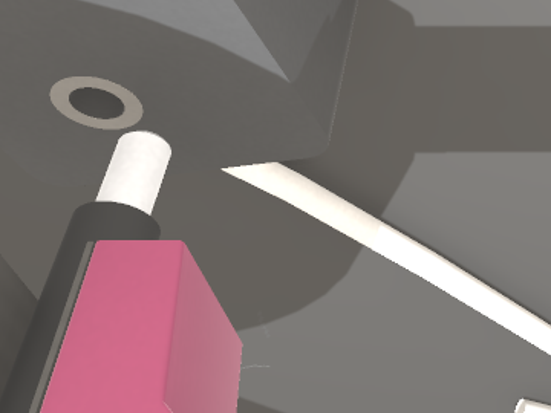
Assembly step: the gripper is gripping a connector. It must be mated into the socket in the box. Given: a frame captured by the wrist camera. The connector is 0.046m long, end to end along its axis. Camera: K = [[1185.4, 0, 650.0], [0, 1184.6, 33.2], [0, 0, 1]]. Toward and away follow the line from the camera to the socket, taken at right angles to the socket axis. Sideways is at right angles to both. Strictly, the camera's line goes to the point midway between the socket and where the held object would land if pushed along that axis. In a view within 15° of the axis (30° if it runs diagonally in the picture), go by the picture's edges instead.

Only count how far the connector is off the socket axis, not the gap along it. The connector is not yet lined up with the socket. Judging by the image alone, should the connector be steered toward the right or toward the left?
Toward the left

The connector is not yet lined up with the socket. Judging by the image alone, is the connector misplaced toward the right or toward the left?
Toward the right

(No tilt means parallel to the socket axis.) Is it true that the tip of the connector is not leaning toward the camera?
Yes
